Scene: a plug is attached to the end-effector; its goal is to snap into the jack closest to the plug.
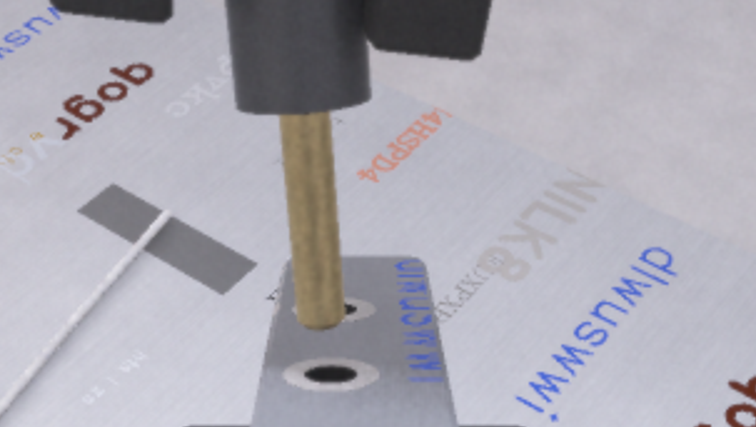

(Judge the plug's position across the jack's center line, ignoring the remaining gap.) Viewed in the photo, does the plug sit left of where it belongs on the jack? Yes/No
Yes

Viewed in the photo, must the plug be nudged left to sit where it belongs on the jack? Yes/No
No

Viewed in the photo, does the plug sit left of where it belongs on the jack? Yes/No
Yes

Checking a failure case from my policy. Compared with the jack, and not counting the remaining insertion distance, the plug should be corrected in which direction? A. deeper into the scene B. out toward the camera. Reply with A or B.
A

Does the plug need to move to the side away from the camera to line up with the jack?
Yes

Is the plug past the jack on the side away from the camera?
No

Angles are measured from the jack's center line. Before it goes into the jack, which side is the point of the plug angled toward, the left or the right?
It's angled toward the right.
